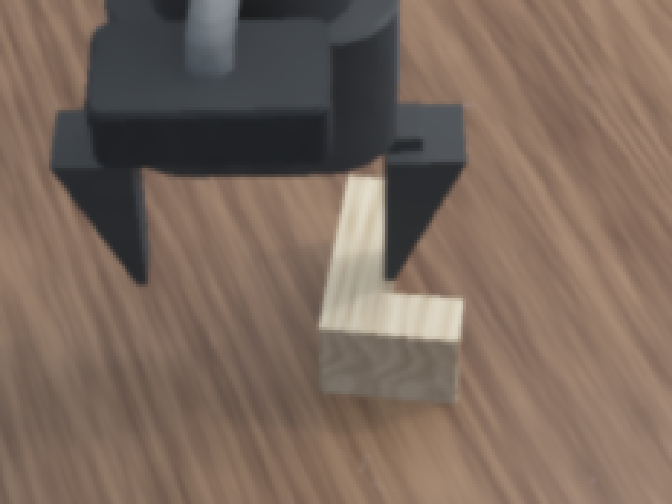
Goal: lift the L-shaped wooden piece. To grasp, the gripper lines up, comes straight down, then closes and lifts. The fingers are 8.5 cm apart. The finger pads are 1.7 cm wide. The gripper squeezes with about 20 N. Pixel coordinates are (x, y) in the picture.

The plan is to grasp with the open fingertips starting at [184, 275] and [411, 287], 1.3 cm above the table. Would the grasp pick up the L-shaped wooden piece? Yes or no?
Yes
